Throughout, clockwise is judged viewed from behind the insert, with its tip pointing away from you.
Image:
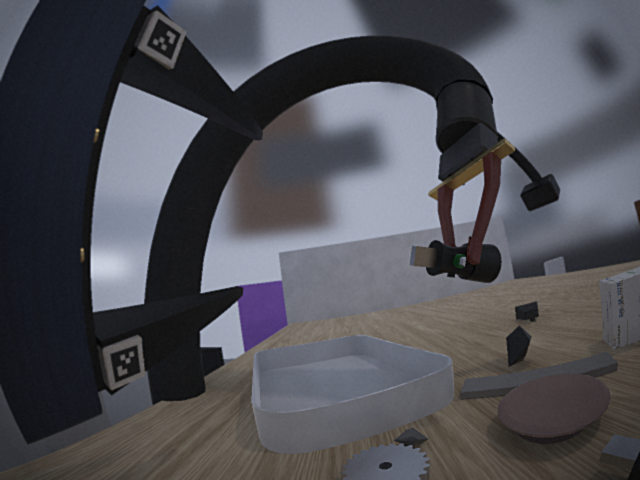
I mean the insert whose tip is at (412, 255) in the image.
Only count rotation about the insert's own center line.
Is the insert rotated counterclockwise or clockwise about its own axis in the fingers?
counterclockwise
